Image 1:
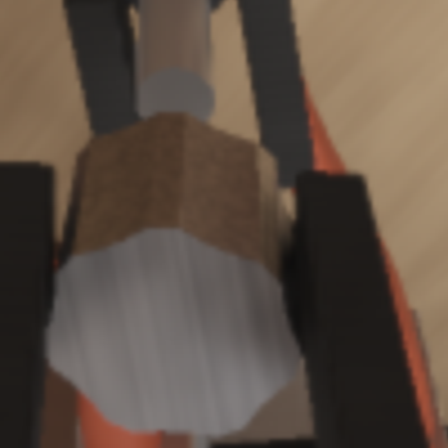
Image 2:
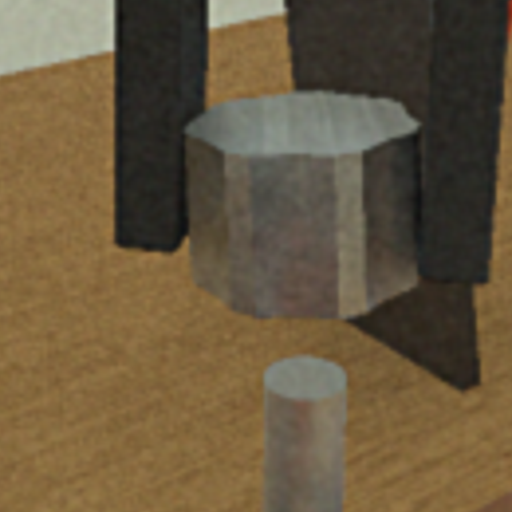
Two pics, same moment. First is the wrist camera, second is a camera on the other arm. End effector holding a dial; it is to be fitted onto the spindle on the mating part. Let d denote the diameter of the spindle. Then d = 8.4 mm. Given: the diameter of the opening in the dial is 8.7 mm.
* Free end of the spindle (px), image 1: (175, 101)
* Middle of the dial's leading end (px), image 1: (177, 207)
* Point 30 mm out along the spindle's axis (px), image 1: (177, 343)
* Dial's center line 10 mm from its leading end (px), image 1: (172, 290)
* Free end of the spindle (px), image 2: (305, 377)
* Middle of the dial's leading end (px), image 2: (306, 271)
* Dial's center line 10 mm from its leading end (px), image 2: (303, 171)
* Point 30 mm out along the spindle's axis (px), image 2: (310, 88)
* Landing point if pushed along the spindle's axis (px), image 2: (304, 389)
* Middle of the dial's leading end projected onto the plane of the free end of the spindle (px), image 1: (176, 120)
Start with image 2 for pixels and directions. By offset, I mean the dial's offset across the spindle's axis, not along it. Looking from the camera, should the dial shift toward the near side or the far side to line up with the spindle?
Far side
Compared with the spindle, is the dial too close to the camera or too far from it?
Too close
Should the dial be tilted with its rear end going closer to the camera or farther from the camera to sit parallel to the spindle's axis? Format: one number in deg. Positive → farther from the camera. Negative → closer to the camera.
-1.0
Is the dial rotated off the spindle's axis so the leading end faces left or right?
Right
